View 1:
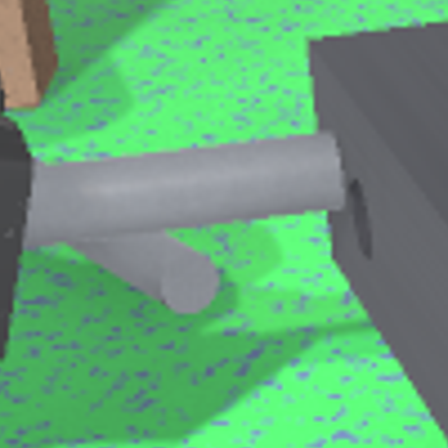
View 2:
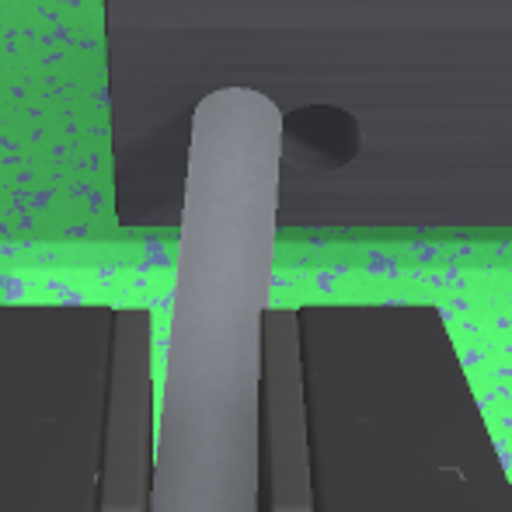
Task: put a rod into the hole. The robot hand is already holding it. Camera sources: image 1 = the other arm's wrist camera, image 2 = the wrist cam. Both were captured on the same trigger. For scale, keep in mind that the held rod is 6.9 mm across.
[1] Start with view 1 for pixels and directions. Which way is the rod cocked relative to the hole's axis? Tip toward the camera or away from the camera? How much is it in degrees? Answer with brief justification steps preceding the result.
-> If it were straight, the rod would be seen about 80° from end-on
It's seen about 84° from end-on
Its rear end leans 84 - 80 = 4° away from the camera, so its tip points toward the camera
Answer: 4° toward

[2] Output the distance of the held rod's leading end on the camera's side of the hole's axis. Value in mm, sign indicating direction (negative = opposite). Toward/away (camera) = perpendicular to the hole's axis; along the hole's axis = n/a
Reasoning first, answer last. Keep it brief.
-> View 1: tip at (337,170), hole at (361,218)
View 2: tip at (237,121), hole at (317,139)
Let g be the gap along the axis, d the offset away from view 1's camera, and s the offset downward in view 1
s ≈ -4.5 mm
In view 1 it looks 1.3 mm out along the axis: 0.98 g + 0.18 d = 1.3
In view 2 it looks -6.1 mm across the axis (right is positive): -0.96 d + 0.28 s = -6.1
Solving: g = 0.4 mm, d = 5.0 mm
Answer: -5.0

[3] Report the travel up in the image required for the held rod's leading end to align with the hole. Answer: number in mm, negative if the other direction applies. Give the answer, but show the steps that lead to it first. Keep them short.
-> Tip at (337,170), hole at (361,218)
Gap along the axis ≈ 0.4 mm
Pushed straight in, it lands at (341,169)
Its miss has a component of 51.5 px up in the image
Scale that way ≈ 11.45 px/mm
Offset = 51.5 / 11.45 = 4.5 mm
Answer: -4.5
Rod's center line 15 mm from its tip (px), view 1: (169,190)
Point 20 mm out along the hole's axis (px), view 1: (134,254)
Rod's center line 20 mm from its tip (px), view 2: (220,314)
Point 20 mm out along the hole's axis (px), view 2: (327,331)
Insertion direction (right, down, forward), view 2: [0.00, -0.80, 0.60]
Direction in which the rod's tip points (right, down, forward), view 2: [0.07, -0.80, 0.60]
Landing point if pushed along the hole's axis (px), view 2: (237,117)

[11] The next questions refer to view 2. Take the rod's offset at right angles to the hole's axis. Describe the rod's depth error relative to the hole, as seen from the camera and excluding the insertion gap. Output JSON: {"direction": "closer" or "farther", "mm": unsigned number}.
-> {"direction": "closer", "mm": 2.7}

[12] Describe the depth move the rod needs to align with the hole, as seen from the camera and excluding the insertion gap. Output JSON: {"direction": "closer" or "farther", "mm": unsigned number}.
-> {"direction": "farther", "mm": 2.7}

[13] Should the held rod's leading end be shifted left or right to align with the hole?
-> Right
